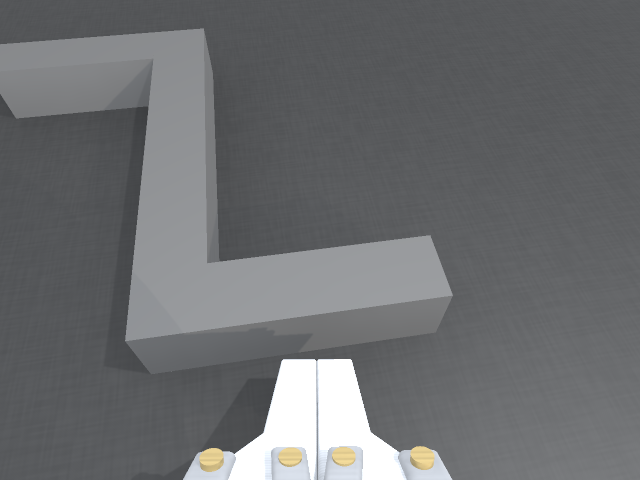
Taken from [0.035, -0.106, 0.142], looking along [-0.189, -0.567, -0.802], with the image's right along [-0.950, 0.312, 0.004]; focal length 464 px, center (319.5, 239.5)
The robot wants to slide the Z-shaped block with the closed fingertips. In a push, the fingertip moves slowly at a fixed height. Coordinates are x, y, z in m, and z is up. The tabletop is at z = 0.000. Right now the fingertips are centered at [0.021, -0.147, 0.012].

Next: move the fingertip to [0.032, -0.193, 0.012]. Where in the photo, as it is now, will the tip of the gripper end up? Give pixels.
[245, 271]

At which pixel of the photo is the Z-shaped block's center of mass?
[182, 165]

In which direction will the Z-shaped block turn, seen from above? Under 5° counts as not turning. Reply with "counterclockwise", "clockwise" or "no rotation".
no rotation
